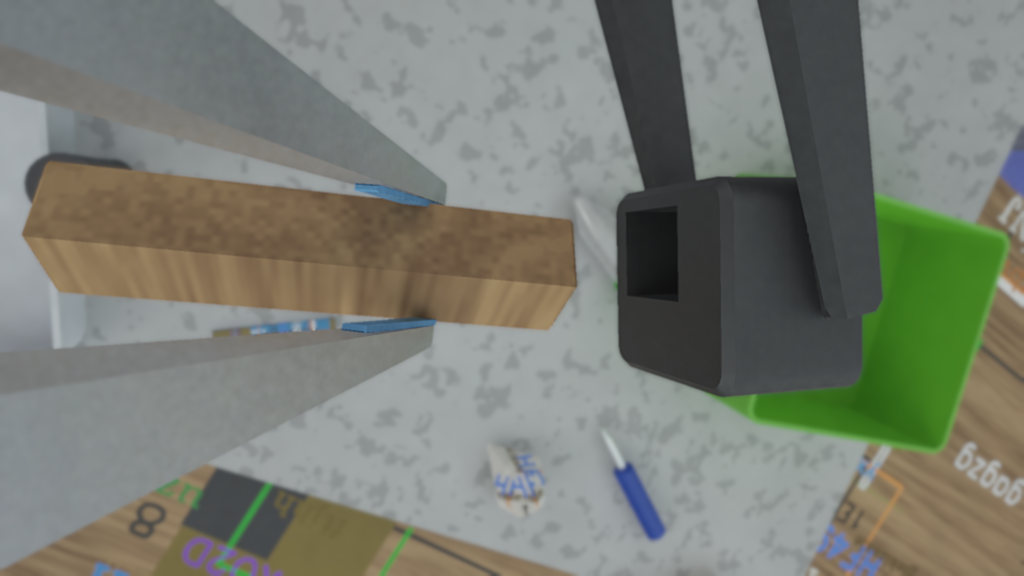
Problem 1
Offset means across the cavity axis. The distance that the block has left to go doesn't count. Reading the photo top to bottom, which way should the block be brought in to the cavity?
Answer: Toward the top
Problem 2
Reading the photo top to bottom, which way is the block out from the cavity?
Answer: Toward the bottom
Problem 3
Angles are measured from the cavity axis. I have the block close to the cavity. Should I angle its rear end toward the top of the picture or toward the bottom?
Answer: Bottom
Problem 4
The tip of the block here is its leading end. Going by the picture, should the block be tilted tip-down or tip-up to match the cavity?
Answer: tip-up
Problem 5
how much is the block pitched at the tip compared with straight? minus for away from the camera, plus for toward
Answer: +4°
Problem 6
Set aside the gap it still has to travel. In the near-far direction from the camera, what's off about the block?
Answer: It's too far from the camera.
